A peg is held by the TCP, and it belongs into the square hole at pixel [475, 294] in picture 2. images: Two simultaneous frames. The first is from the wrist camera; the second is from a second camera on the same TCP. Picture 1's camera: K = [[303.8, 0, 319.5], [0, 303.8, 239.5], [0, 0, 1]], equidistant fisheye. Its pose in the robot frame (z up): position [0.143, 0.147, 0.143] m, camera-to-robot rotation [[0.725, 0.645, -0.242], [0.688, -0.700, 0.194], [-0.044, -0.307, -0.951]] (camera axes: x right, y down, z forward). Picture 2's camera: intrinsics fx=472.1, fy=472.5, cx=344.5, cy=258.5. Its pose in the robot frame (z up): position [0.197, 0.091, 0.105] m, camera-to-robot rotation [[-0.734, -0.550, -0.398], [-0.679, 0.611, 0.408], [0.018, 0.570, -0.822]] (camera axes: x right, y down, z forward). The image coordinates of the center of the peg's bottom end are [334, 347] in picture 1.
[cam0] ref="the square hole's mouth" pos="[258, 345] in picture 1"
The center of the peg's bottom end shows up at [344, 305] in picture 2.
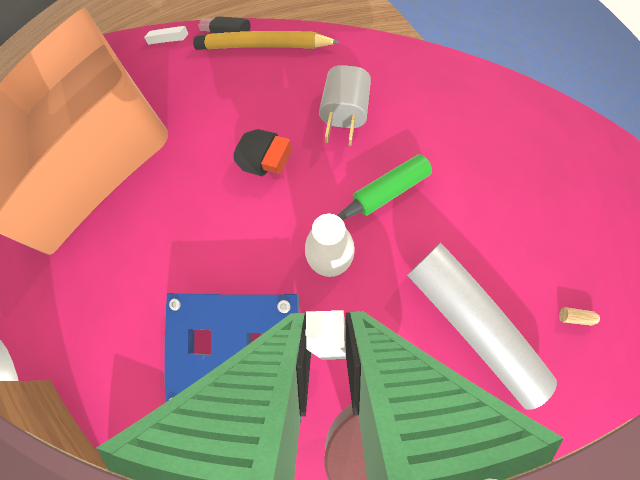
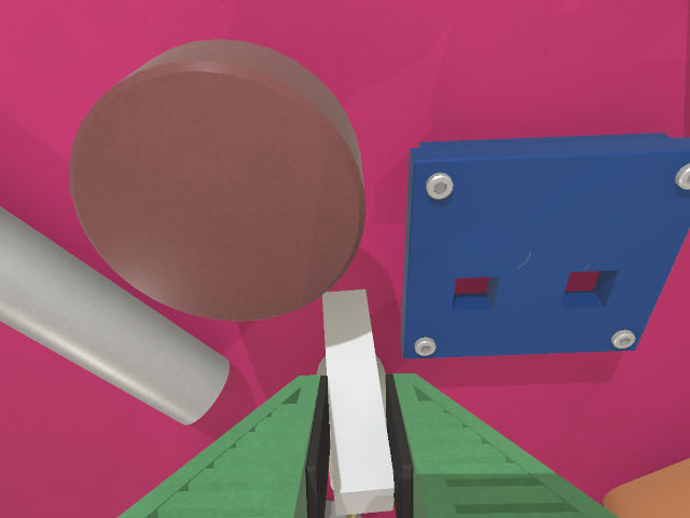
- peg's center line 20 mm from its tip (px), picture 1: [331, 340]
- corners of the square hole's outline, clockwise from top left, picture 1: [246, 332], [270, 333], [270, 357], [246, 356]
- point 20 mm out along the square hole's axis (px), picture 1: [245, 346]
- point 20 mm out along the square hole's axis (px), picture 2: [498, 354]
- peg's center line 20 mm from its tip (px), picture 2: [351, 377]
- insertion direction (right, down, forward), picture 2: [-0.02, -0.57, 0.82]
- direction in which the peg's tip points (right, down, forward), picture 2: [-0.08, -0.68, 0.73]
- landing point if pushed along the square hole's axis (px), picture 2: [344, 297]
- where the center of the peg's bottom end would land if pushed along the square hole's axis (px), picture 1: [334, 346]

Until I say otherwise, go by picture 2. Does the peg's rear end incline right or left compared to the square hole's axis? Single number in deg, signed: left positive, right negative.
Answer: -1

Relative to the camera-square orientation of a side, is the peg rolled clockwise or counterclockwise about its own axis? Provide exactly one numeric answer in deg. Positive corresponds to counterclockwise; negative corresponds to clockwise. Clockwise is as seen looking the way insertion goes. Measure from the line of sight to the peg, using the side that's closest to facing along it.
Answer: -2

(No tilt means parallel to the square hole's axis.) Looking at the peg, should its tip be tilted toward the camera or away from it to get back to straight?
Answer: away

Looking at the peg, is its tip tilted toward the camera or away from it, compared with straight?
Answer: toward
